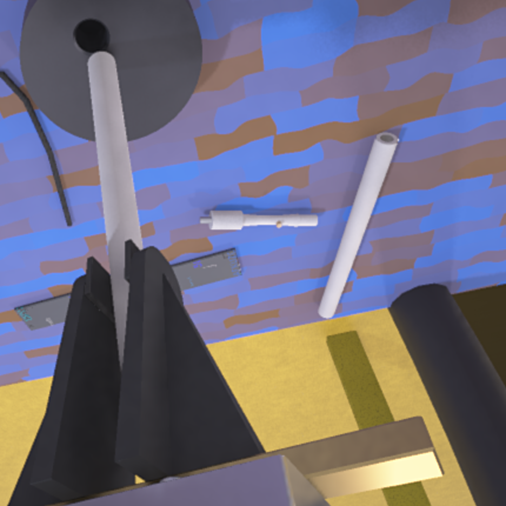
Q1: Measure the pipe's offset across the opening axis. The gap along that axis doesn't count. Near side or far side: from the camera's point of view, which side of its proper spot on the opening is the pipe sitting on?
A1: Far side
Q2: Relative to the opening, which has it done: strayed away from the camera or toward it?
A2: away
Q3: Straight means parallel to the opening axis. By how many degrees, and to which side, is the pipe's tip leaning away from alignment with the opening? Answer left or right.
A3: 2 degrees, left
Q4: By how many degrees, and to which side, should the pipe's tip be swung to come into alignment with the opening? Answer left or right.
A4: 2 degrees, right
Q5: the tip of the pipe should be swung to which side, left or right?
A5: right
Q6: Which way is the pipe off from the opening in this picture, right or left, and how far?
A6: Right, 3 mm
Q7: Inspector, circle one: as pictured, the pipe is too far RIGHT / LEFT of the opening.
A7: Right
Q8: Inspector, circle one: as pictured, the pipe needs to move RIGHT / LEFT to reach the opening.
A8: Left
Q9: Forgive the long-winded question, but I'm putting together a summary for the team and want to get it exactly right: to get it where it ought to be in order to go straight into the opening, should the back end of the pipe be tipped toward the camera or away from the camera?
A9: Toward
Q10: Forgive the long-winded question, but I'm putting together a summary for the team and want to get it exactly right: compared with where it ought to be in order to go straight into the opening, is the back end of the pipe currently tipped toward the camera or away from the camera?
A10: Away
